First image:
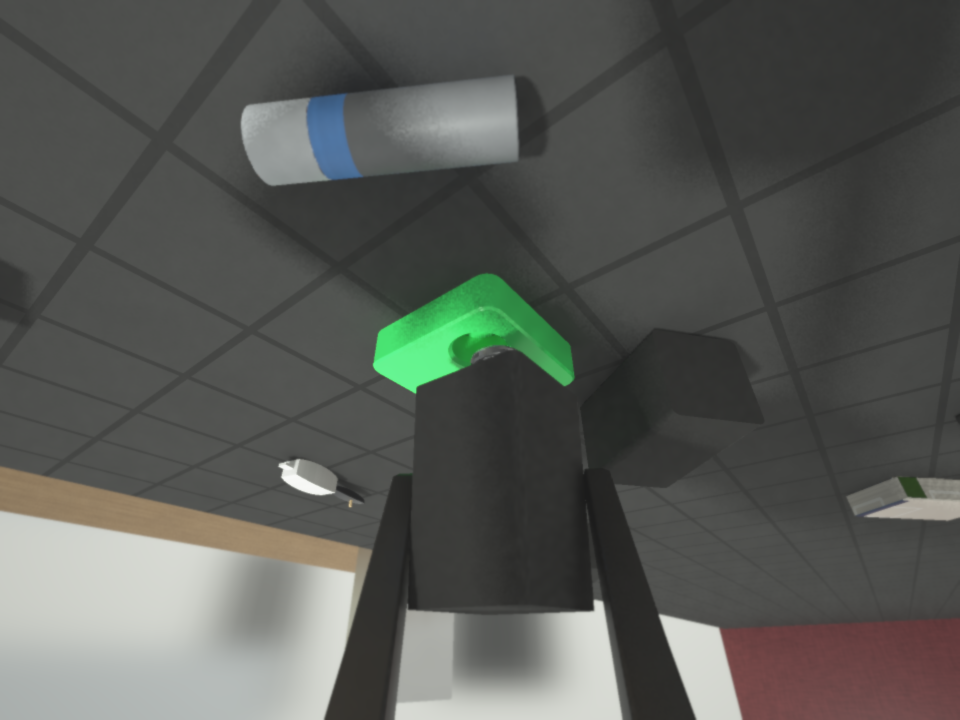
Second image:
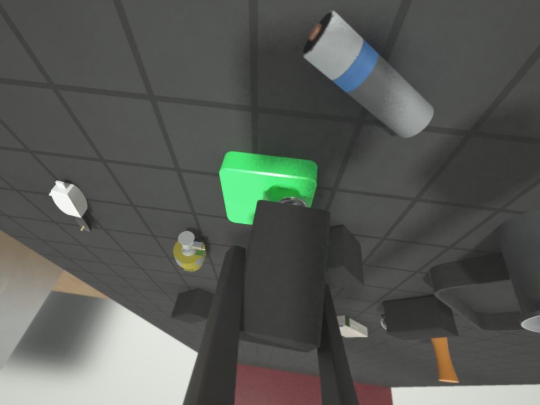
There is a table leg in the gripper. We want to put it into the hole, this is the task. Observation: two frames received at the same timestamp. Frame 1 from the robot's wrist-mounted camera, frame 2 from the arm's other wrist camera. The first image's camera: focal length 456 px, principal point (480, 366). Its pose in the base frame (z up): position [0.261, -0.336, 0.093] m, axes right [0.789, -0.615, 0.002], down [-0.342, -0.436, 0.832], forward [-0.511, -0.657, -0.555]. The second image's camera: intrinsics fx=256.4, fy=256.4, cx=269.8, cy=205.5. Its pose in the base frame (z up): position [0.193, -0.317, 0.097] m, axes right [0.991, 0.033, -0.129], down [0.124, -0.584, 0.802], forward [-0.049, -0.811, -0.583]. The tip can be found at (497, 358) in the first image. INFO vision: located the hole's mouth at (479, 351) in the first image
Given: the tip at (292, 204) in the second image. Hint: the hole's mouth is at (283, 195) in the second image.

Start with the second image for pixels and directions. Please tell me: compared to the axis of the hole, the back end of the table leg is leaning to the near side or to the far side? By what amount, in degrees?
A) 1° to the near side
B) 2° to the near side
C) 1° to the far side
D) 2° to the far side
D

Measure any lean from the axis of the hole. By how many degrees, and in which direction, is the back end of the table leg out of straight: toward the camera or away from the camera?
2°, away from the camera

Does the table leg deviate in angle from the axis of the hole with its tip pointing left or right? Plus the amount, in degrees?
2° right

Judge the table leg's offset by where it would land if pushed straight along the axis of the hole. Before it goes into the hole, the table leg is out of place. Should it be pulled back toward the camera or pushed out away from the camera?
Pulled back

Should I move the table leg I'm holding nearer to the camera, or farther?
I should move it nearer.
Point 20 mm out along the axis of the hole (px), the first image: (479, 410)
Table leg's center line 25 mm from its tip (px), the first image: (499, 438)
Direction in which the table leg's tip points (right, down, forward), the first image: [0.00, -0.86, 0.51]
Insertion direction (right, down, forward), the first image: [0.00, -0.83, 0.55]
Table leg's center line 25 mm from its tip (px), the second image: (286, 247)
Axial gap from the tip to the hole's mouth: 3.9 mm
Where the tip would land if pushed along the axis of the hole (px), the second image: (293, 198)
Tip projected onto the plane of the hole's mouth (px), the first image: (497, 347)

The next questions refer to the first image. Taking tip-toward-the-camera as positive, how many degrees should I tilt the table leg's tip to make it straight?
-3 degrees
